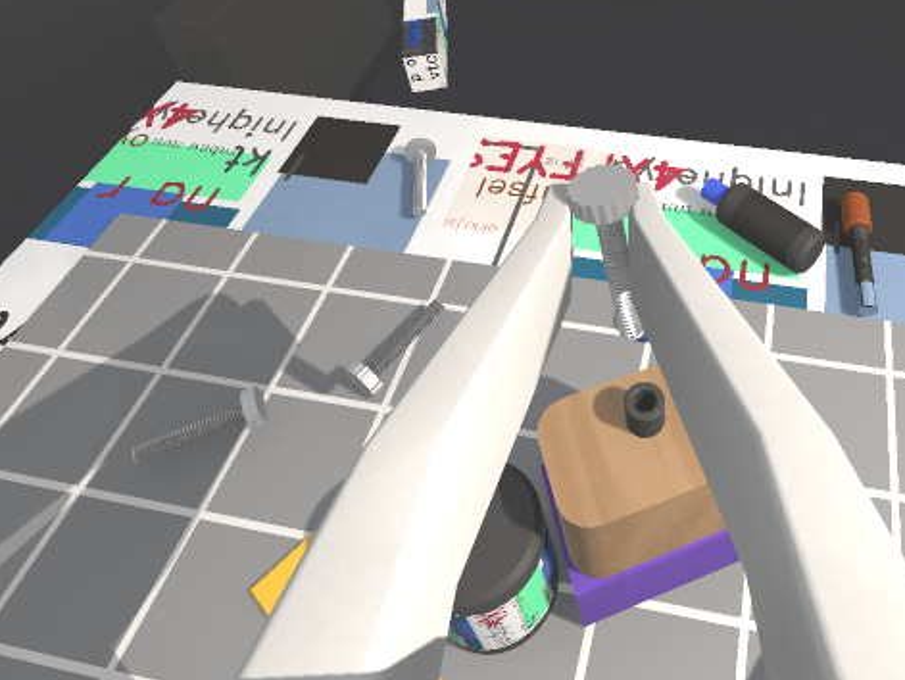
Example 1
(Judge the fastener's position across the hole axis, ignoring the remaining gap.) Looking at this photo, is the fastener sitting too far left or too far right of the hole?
It's sitting too far left.
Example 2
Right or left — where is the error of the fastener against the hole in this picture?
Left
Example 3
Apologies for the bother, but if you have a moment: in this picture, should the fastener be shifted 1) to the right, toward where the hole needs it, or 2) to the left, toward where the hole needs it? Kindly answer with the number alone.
1
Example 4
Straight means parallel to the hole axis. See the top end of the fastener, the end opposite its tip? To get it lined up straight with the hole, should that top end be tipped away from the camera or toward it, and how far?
Toward the camera, 11.7 degrees.
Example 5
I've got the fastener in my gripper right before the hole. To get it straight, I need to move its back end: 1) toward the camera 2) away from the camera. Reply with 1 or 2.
1
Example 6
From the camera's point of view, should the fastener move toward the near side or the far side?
Toward the far side.
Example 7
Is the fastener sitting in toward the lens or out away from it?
in
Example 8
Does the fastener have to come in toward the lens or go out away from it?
out
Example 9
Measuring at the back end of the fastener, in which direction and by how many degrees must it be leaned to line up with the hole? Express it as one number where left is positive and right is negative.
-5.9°
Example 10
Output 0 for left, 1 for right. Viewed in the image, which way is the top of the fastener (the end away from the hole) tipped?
0
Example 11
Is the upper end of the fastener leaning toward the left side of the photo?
Yes
